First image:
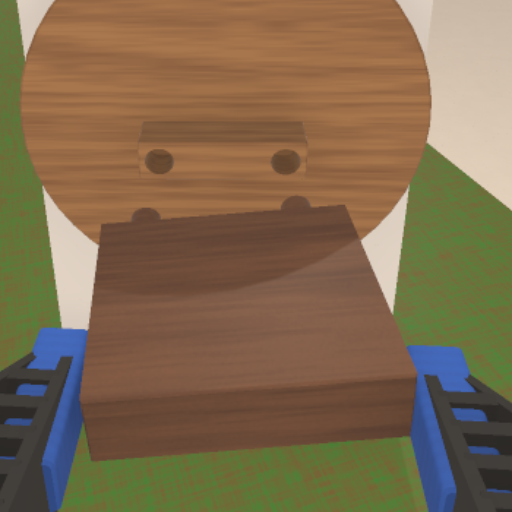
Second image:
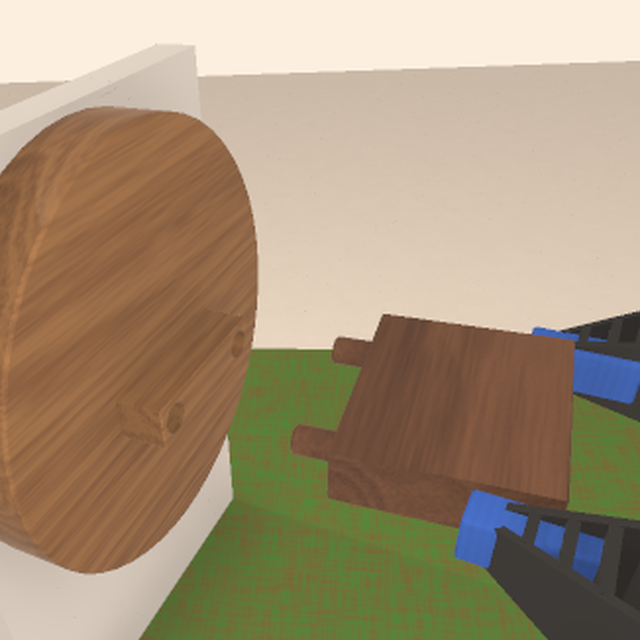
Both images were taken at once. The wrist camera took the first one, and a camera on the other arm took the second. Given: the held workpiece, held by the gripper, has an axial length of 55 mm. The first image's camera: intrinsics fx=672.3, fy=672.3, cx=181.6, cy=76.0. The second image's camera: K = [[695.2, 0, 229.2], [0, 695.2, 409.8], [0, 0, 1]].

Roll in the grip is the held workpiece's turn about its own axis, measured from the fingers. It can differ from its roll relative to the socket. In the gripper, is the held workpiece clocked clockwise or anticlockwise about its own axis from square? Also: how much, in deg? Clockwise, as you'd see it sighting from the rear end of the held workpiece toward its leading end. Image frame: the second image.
anticlockwise, 2°

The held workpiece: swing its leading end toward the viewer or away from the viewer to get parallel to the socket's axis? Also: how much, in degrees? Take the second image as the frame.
away, 4°

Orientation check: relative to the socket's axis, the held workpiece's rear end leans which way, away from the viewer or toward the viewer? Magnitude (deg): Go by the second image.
away, 4°

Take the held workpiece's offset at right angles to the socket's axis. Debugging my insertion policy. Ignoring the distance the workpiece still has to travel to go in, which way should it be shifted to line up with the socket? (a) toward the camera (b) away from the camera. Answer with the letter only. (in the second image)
b

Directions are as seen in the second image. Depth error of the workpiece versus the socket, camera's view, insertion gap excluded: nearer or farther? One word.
nearer

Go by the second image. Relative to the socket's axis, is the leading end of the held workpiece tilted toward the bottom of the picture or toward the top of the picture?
down

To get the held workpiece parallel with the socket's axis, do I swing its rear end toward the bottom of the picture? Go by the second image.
yes

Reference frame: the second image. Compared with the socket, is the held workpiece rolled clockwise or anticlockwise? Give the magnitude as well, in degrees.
anticlockwise, 2°

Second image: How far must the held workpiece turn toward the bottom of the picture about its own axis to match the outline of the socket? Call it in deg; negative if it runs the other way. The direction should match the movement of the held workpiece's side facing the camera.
-2
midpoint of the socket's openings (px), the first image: (222, 161)
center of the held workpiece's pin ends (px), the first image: (220, 212)
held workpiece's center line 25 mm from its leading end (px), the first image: (231, 288)
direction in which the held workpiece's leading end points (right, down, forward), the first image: [-0.03, -0.41, 0.91]
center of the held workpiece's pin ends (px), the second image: (316, 390)
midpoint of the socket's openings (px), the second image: (209, 378)
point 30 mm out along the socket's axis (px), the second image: (318, 405)
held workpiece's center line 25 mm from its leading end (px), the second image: (422, 410)
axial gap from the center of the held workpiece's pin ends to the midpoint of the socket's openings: 29.5 mm
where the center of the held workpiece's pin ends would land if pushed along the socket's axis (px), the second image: (207, 364)
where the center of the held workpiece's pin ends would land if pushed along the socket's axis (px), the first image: (221, 147)
